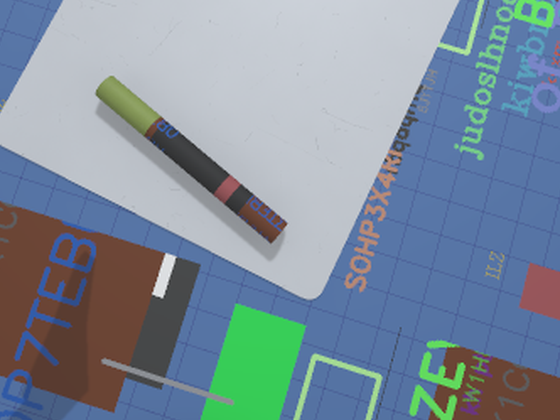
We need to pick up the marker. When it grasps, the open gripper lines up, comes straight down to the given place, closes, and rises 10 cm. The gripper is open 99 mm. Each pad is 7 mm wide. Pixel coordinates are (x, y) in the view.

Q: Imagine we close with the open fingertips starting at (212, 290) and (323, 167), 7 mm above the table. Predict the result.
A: It's held firmly, and lifts cleanly.
